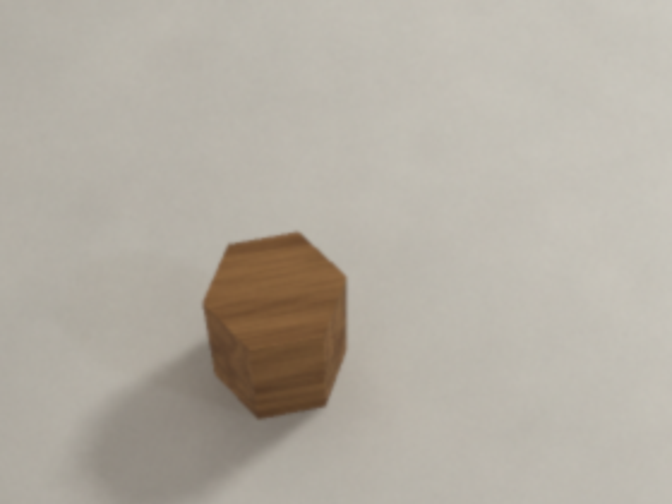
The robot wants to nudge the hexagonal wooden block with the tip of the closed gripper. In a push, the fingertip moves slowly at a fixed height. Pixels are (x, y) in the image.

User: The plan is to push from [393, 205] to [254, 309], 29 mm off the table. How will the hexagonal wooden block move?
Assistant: It slides, and turns counterclockwise by about 35° (seen from above).
